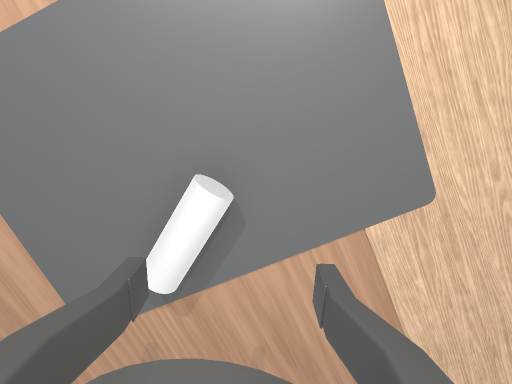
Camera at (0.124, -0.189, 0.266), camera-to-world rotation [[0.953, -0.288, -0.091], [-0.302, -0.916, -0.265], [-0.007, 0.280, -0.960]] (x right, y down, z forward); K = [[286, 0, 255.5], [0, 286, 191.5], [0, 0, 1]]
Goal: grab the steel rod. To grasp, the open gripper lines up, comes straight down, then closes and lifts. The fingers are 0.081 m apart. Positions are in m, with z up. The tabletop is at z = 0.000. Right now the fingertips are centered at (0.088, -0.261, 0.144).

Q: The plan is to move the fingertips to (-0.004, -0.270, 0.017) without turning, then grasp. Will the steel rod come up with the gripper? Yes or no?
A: No

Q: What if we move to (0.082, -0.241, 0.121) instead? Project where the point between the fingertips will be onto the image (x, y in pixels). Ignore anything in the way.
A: (212, 226)

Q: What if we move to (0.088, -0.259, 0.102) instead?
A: (235, 237)

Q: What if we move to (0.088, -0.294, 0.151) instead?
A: (251, 344)

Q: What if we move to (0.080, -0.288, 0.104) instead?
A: (238, 281)

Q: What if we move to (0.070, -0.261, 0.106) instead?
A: (209, 251)

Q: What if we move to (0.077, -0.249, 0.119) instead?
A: (209, 241)

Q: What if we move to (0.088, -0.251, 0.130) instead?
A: (227, 248)

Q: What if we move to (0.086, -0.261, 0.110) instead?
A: (233, 247)
